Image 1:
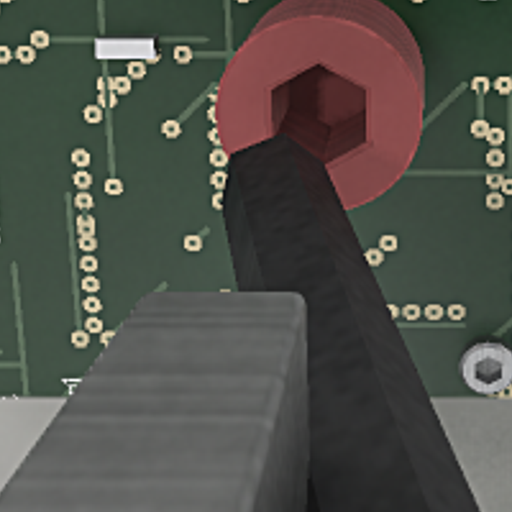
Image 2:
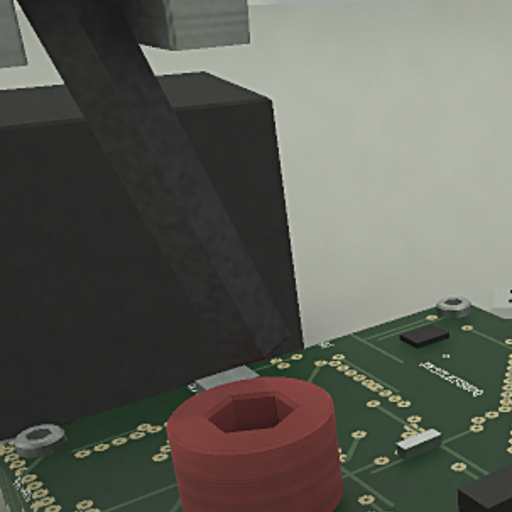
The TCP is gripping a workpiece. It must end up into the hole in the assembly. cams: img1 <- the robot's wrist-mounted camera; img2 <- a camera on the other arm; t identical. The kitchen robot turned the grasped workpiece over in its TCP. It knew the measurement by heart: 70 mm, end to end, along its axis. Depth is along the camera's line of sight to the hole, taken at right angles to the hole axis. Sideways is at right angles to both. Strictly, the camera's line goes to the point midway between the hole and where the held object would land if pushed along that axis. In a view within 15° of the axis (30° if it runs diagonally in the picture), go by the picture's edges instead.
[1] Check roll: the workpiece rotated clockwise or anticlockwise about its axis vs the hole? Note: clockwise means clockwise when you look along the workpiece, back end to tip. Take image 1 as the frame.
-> Clockwise
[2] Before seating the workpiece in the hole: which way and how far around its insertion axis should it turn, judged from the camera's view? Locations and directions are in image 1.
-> counterclockwise 14°
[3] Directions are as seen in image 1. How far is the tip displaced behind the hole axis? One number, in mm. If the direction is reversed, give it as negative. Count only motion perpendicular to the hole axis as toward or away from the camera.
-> 4.4
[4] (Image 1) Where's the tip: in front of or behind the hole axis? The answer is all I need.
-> Behind
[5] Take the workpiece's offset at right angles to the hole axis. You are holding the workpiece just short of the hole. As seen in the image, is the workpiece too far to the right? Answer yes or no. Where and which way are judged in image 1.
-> No
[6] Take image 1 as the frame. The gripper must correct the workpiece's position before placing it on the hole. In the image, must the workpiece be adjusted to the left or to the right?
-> To the right
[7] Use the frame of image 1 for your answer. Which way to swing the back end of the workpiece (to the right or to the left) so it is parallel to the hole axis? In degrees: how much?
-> Left, 18°
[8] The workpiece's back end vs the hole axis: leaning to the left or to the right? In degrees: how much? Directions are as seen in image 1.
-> Right, 18°
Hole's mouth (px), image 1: (318, 117)
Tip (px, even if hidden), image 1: (271, 179)
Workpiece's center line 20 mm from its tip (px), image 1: (313, 311)
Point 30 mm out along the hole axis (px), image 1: (260, 283)
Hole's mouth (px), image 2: (251, 411)
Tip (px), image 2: (256, 346)
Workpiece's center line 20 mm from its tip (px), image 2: (177, 201)
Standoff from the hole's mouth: 6.3 mm
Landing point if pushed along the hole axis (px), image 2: (263, 392)
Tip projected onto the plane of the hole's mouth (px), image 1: (282, 152)
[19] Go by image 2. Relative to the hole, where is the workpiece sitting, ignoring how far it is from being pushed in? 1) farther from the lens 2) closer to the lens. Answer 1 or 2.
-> 1
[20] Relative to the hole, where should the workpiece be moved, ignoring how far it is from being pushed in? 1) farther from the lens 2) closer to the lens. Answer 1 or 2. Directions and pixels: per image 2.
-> 2
